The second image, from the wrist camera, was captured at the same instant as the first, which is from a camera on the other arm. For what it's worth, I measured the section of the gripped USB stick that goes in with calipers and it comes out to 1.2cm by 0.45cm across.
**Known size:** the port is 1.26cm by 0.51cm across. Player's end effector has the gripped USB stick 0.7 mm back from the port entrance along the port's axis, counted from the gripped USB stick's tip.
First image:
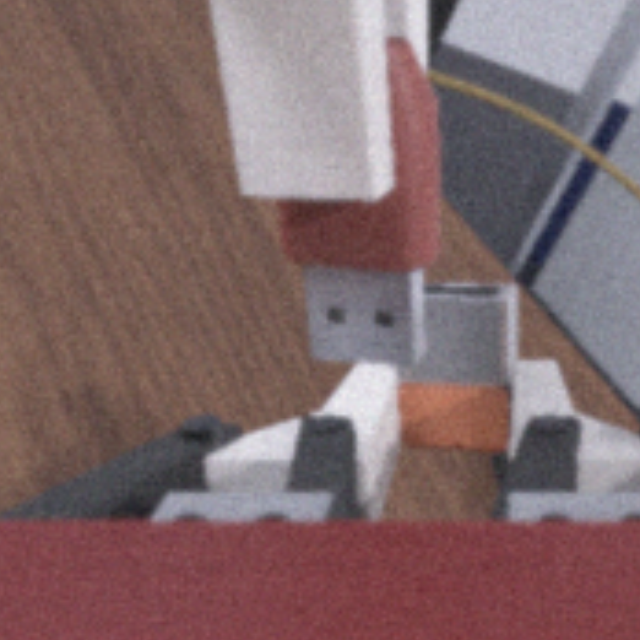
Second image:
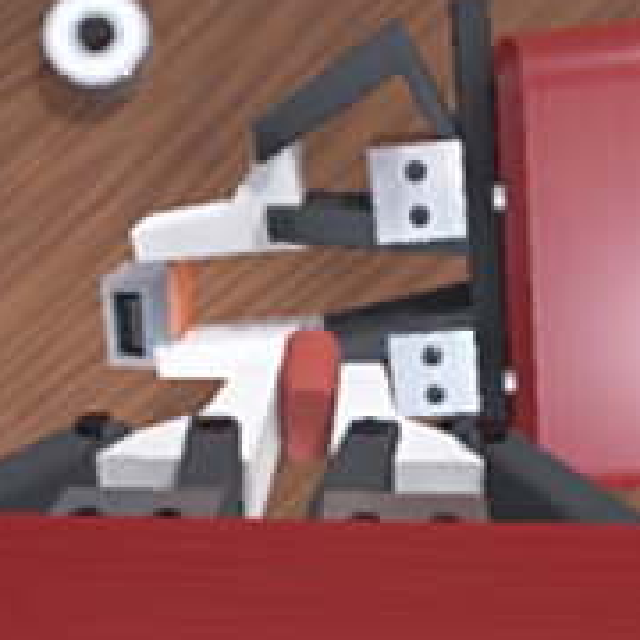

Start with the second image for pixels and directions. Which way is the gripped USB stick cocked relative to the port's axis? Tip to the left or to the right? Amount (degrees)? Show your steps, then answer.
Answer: Tip at (311, 351)
30 mm back along its center line: (309, 415)
If it were straight, that would be at (277, 423)
The difference has a component of 31.6 px to the right
At about 6.61 px/mm, that's 31.6 / 6.61 = 4.8 mm
Its back end leans asin(4.8 / 30) = 9° that way, so its tip points to the left
Answer: 9° left
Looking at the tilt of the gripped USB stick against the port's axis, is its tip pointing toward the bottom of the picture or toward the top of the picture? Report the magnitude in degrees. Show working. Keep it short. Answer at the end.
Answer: Tip at (311, 351)
30 mm back along its center line: (309, 415)
If it were straight, that would be at (277, 423)
The difference has a component of 7.5 px toward the top of the picture
At about 6.08 px/mm, that's 7.5 / 6.08 = 1.2 mm
Its back end leans asin(1.2 / 30) = 2° that way, so its tip points toward the bottom of the picture
Answer: 2° down
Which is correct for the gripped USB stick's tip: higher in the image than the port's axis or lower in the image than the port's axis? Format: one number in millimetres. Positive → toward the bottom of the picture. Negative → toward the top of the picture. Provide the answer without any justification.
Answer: +3.8
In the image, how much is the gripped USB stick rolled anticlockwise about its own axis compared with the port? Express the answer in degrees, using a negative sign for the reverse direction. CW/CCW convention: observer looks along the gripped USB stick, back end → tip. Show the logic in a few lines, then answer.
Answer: Across its tip, its midline runs from (299, 351) to (324, 351)
Matched to the port, that would run from (299, 351) to (324, 351)
So it's rolled about 0°
Answer: 0
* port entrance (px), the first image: (456, 290)
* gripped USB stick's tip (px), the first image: (368, 354)
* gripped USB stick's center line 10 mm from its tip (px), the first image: (363, 272)
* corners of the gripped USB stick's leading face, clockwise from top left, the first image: (322, 342), (424, 350), (416, 368), (310, 359)
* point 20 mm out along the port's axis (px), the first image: (453, 150)
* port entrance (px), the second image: (129, 324)
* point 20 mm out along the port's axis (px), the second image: (85, 364)
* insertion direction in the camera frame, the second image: [0.10, -0.36, 0.93]
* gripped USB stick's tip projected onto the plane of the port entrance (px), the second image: (312, 350)
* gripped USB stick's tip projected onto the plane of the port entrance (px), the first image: (368, 360)
